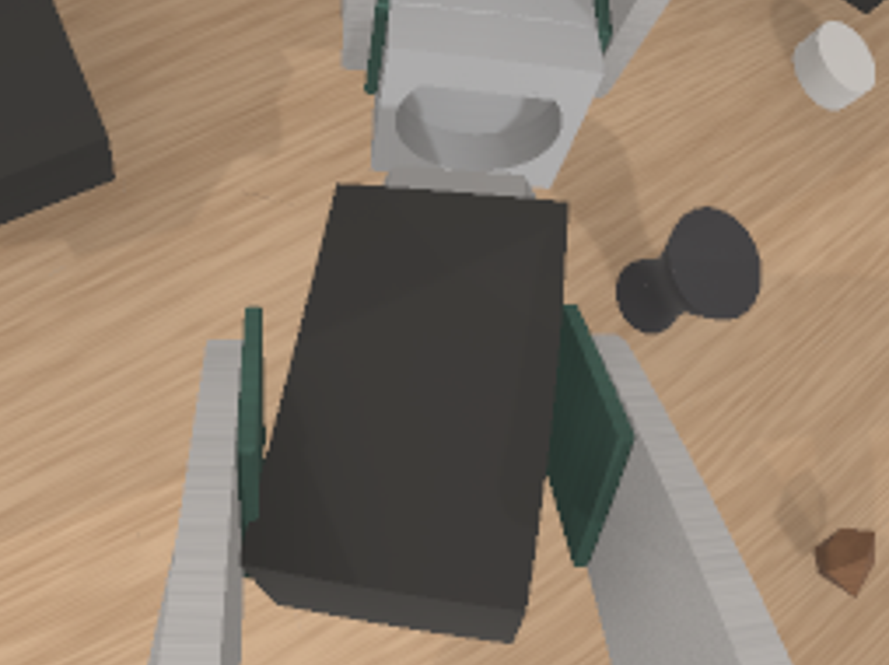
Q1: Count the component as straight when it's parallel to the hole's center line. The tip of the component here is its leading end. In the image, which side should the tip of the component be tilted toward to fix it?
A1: Left
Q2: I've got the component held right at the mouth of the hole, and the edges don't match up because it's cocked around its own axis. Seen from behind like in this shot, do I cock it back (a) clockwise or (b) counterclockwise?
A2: a
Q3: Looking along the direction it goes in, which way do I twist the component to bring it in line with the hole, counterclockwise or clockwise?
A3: Twist it 11.7° clockwise.
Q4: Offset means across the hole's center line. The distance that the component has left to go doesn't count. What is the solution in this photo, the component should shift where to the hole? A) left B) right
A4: B
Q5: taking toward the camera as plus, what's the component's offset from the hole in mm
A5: +1.7 mm
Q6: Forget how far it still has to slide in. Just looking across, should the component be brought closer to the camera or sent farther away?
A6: farther away
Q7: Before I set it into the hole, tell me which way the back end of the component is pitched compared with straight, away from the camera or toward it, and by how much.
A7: Toward the camera by 6.2°
